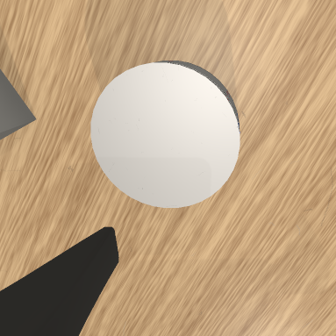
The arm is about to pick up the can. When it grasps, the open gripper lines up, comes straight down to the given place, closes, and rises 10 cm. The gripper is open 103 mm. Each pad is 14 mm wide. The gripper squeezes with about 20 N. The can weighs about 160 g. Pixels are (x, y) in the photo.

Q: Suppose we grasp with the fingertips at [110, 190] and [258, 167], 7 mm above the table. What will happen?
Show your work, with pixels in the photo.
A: Way in: clear.
The fingers overlap it by 28 mm from their tips.
They meet a corner or a slope.
That's too steep for friction to hold.
Answer: It slips out as the fingers close.
